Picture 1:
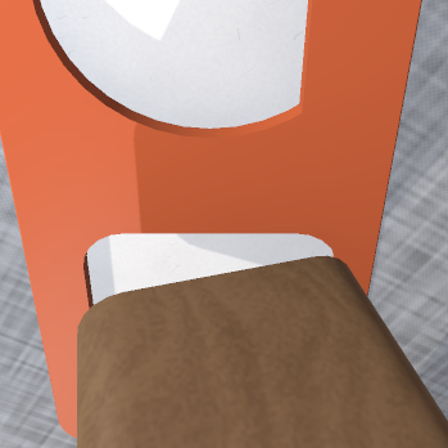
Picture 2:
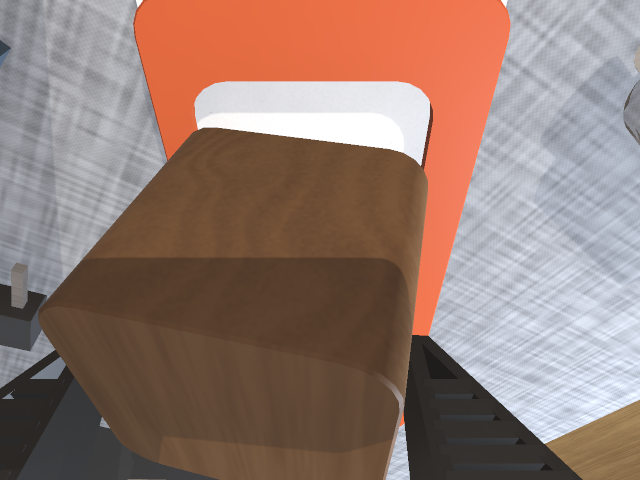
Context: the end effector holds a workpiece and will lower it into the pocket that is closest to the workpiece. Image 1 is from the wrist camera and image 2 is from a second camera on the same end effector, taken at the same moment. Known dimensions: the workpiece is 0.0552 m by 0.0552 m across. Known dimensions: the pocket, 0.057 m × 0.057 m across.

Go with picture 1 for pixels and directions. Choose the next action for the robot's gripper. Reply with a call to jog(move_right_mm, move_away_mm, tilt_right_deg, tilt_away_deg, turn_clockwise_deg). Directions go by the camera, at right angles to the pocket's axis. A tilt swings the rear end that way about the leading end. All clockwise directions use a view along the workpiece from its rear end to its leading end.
jog(-2.3, 4.5, -13, 0, 0)
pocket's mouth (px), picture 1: (209, 325)
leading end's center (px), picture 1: (220, 369)
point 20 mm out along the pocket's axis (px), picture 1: (210, 410)
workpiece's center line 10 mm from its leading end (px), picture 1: (233, 417)
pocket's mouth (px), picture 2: (313, 186)
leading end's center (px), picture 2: (303, 235)
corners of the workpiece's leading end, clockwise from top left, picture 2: (177, 121), (435, 153), (401, 323), (216, 288)
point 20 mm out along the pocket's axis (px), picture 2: (312, 236)
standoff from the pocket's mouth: 14 mm
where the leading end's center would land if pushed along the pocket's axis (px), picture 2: (304, 199)
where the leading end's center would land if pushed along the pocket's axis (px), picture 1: (219, 312)
